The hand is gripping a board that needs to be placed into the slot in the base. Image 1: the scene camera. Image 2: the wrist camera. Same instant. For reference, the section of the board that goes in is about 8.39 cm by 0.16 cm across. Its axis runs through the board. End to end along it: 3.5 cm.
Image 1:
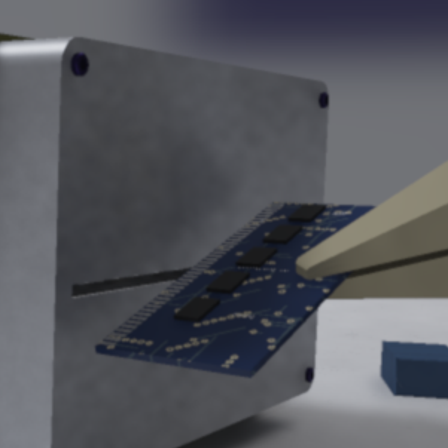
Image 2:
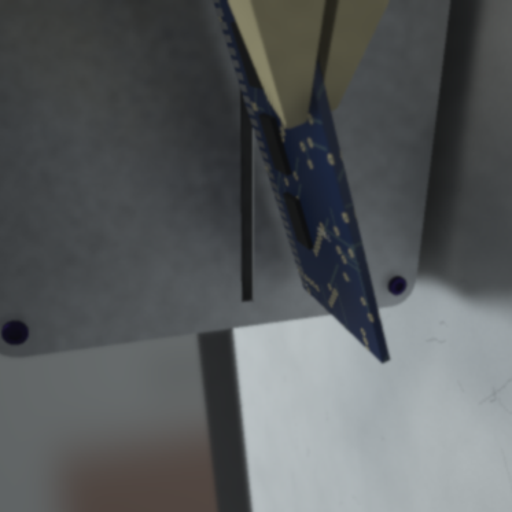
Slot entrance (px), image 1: [176, 275]
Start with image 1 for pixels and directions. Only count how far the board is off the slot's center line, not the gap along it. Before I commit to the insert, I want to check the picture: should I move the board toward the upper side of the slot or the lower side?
Move it toward the lower side in the picture.
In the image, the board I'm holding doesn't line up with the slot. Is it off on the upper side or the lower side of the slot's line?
upper
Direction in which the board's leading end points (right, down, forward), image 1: [-0.77, -0.07, 0.63]
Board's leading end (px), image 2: [243, 85]
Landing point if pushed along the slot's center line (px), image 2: [236, 83]
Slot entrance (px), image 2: [246, 86]
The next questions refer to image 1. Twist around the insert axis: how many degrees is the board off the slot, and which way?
19°, counterclockwise
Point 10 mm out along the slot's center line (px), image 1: [215, 279]
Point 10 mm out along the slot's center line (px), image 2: [264, 90]
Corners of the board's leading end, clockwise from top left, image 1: [99, 342], [269, 204], [270, 210], [100, 349]
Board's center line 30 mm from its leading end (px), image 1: [318, 279]
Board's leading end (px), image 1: [194, 268]
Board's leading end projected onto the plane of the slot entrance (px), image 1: [178, 266]
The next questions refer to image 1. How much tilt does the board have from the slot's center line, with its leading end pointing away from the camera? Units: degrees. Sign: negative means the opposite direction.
1
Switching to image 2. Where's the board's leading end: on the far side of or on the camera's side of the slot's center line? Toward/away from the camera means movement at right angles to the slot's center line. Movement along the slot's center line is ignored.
Camera's side
